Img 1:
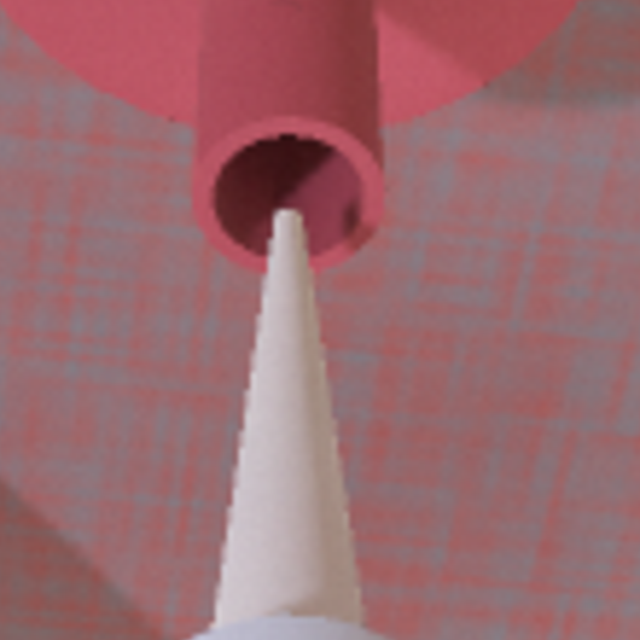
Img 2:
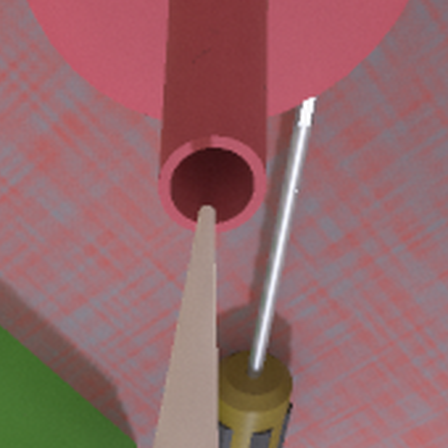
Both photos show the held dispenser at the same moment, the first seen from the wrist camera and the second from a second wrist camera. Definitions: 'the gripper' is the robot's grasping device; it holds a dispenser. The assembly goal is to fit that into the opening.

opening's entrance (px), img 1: (288, 198)
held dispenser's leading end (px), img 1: (288, 220)
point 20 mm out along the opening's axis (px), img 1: (288, 377)
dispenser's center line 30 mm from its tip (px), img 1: (289, 489)
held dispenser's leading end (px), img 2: (207, 211)
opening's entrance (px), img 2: (211, 187)
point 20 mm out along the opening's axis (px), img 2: (207, 304)
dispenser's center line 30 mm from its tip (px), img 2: (189, 404)
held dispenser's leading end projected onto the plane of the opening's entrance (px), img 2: (207, 191)
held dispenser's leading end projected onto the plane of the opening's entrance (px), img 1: (288, 189)
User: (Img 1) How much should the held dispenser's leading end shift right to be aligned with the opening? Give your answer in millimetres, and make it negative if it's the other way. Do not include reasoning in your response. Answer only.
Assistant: 0
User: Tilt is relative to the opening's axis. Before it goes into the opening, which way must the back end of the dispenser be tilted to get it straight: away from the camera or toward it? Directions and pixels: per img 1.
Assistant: The back end must be tilted 3° away from the camera.
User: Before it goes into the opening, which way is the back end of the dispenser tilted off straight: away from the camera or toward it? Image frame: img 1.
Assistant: The back end is tilted 3° toward the camera.
